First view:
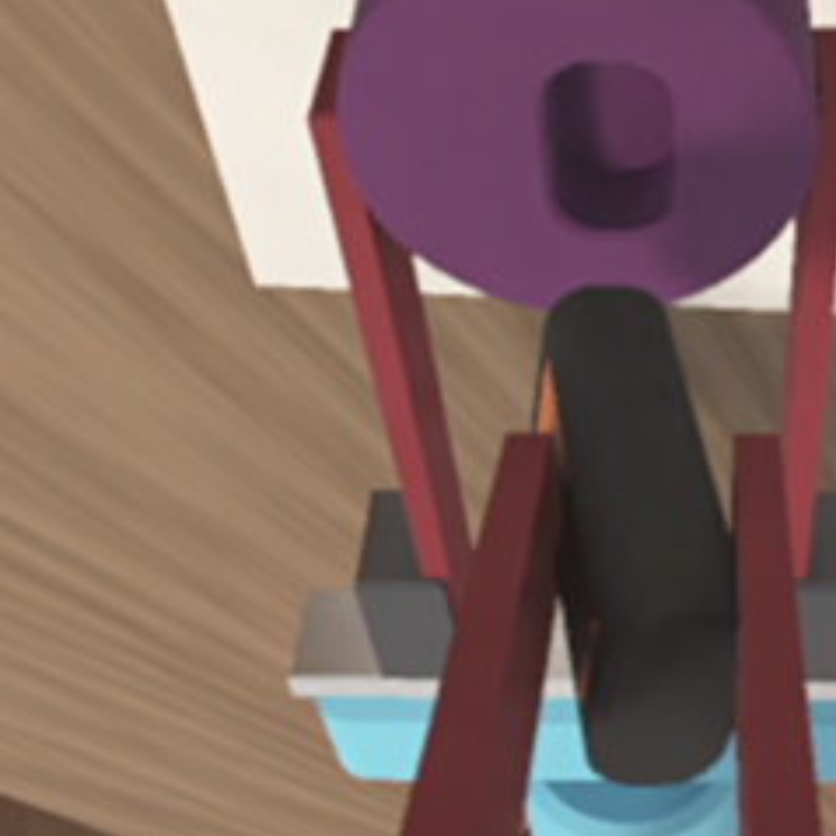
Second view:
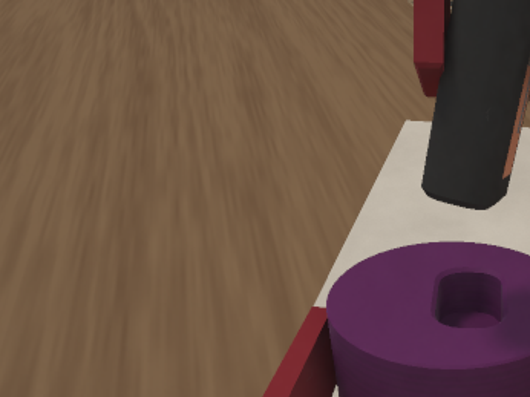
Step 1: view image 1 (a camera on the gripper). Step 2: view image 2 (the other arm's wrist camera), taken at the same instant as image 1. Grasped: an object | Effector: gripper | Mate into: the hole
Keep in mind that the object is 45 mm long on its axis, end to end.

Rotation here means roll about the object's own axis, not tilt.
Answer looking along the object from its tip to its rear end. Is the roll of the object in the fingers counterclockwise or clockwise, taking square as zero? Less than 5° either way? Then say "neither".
counterclockwise
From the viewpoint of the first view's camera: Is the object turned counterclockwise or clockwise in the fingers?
clockwise
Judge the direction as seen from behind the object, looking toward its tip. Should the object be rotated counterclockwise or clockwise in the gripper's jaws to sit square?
counterclockwise
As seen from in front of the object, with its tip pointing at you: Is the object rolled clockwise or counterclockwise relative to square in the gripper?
counterclockwise
